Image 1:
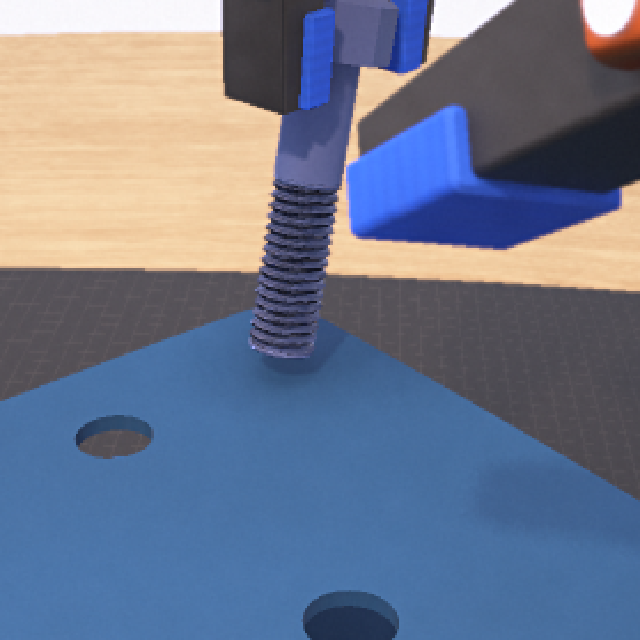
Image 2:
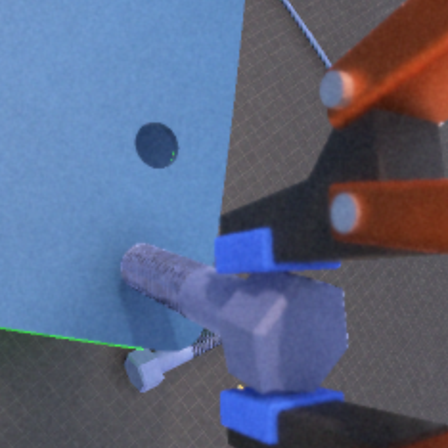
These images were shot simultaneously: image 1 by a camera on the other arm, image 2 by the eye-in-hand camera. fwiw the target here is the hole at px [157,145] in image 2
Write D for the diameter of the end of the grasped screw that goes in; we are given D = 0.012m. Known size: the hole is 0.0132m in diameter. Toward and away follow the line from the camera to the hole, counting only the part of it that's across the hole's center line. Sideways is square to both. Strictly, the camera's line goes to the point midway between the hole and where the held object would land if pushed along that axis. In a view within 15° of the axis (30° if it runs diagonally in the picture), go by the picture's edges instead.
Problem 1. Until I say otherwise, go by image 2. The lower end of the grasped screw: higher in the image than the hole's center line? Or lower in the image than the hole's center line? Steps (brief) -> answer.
Tip at [141, 266], hole at [157, 145]
Gap along the axis ≈ 5.5 mm
Pushed straight in, it lands at [132, 267]
Its miss has a component of 108.3 px down in the image
Scale that way ≈ 3.8 px/mm
Offset = 108.3 / 3.8 = 28.5 mm
Final answer: lower
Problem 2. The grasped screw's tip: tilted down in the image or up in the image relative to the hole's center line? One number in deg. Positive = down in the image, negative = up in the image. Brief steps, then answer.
Tip at [141, 266]
50 mm back along its center line: [261, 320]
If it were straight, that would be at [265, 253]
The difference has a component of 62.5 px down in the image
At about 5.68 px/mm, that's 62.5 / 5.68 = 11.0 mm
Its rear end leans asin(11.0 / 50) = 13° that way, so its tip points up in the image
Final answer: -13
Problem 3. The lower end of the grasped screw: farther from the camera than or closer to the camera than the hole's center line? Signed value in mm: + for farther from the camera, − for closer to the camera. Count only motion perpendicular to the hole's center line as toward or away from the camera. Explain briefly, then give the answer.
Image 2: tip at [141, 266], hole at [157, 145]
Image 1: tip at [280, 348], hole at [114, 436]
Let g be the gap along the axis, d the offset away from image 2's camera, and s the offset downward in image 2
s ≈ 28.5 mm
In image 2 it looks -17.3 mm out along the axis: 0.51 g + 0.85 d - 0.16 s = -17.3
In image 1 it looks 12.9 mm out along the axis: 0.84 g + 0.27 d + 0.46 s = 12.9
Solving: g = 5.7 mm, d = -18.4 mm
Final answer: -18.4
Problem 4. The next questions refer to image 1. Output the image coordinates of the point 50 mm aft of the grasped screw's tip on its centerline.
[325, 66]
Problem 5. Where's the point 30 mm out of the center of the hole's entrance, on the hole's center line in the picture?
[100, 272]
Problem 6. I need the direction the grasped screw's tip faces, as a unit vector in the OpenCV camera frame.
[-0.13, 0.88, 0.45]
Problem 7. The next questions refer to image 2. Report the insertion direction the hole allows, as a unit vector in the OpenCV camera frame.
[-0.44, 0.02, 0.90]
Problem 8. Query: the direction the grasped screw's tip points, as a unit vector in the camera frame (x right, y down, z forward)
[-0.43, -0.22, 0.88]
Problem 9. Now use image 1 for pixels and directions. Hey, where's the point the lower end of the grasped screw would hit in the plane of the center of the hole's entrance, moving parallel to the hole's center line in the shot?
[280, 375]
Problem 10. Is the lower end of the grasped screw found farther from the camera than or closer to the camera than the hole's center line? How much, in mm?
farther, 17.8 mm
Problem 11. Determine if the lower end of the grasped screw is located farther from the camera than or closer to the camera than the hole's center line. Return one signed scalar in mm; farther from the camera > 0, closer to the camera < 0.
17.8
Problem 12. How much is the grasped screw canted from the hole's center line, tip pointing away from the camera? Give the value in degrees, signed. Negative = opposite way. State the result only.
-10
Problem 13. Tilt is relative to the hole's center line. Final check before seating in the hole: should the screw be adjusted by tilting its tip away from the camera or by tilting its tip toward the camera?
It should be adjusted by tilting its tip 10° away from the camera.
